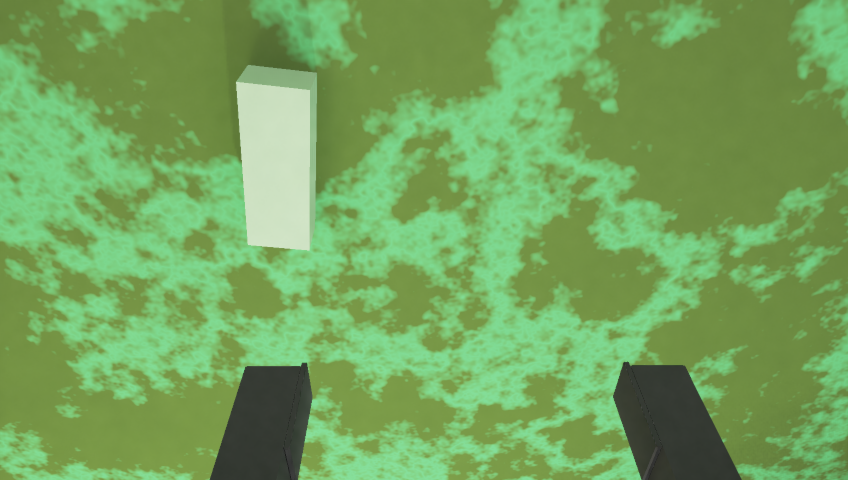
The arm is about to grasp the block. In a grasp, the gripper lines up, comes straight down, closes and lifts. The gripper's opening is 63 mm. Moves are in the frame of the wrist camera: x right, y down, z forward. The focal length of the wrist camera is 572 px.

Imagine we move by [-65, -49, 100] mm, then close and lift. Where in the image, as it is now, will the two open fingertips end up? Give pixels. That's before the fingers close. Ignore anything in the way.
[192, 185] and [358, 185]

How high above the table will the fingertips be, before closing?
7 mm

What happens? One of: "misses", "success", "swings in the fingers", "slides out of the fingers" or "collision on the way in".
success

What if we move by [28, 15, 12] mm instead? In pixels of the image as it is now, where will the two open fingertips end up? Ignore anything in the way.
[444, 434] and [721, 433]

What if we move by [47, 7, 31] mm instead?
[515, 376] and [757, 375]

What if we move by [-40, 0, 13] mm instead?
[143, 366] and [422, 365]

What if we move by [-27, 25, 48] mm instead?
[251, 424] and [469, 423]
